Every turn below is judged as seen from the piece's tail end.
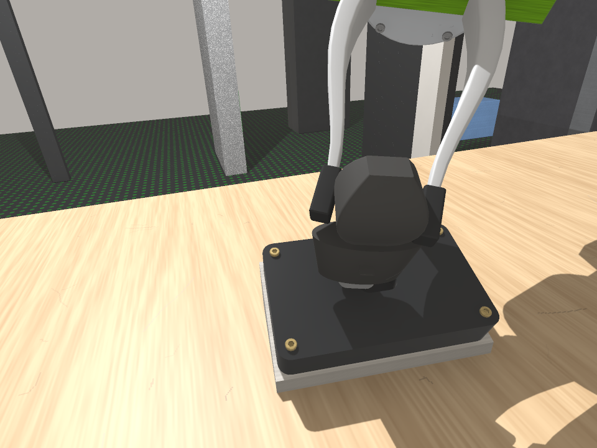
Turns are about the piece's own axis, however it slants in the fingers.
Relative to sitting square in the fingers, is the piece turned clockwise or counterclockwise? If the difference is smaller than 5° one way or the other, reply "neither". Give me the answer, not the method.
counterclockwise
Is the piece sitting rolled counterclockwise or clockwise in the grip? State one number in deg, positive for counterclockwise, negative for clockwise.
15
